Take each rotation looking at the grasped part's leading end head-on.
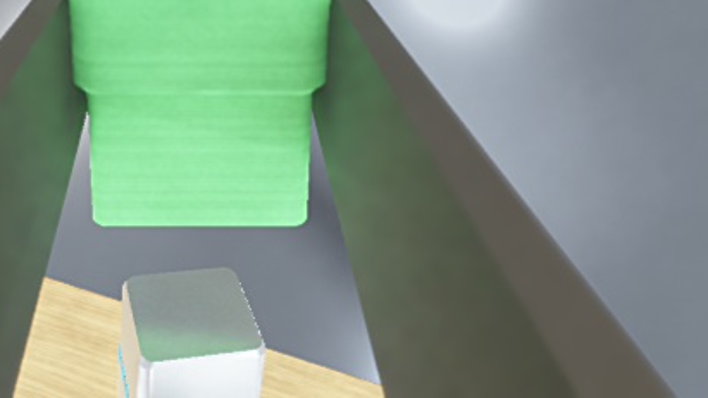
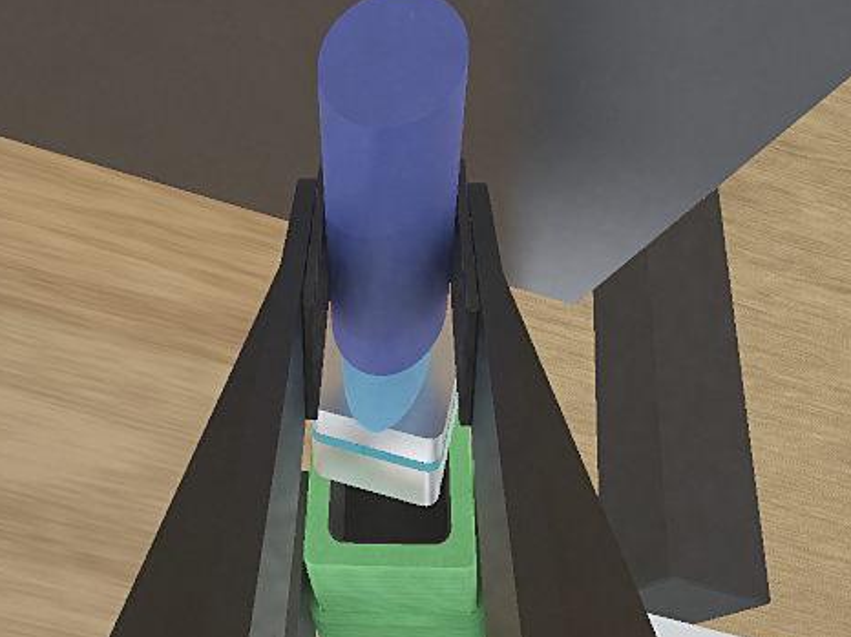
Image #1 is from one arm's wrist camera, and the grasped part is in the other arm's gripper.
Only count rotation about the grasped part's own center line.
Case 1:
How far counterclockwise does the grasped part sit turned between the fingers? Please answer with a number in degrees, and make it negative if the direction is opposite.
13.3
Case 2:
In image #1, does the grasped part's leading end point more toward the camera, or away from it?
toward
